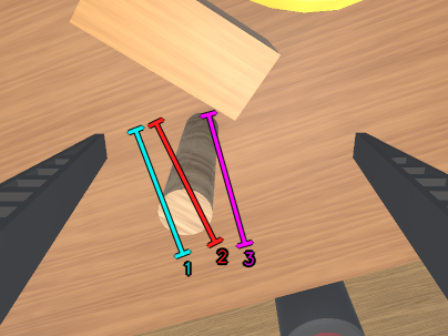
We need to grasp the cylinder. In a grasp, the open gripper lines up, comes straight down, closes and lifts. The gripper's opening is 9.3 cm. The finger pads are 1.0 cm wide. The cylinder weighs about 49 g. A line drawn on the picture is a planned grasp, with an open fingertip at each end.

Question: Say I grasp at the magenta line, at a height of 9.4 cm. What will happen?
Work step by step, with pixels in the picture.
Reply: Open fingertips: (208, 114) and (244, 244)
Way in: clear.
Between the pads: nothing. They close 0.4 cm to the side of it.
Answer: The fingers miss it, and close on air.
